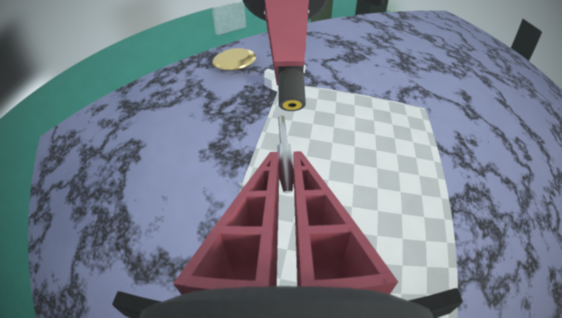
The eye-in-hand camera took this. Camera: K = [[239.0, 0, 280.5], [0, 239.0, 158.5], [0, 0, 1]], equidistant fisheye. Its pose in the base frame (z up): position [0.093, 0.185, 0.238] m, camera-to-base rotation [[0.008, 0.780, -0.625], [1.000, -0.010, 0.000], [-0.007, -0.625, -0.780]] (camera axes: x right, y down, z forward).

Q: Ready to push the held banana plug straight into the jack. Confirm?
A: No. Swing the held banana plug's back end 3.7 degrees to the left and 4.1 degrees away from the viewer, pivoting on its tip. Move the held banana plug 6 mm to the right and 7 mm toward the viewer. Then push it straight in.
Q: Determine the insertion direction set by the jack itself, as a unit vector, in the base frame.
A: [-0.93, 0.00, 0.36]
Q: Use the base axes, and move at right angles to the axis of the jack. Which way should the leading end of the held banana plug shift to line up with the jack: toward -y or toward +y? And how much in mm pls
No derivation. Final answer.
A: +y, 6 mm
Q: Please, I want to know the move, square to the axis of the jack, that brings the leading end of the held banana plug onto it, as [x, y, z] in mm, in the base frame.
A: [2.7, 5.7, 7.0]
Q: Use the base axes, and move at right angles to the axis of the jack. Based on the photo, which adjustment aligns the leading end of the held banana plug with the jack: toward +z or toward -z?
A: +z
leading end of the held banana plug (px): (281, 116)
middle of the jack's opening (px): (292, 105)
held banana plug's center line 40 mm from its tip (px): (287, 187)
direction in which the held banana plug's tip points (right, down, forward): [-0.07, -0.93, 0.37]
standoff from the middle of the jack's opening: 3 mm
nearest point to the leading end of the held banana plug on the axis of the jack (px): (292, 109)
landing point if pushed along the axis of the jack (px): (281, 111)
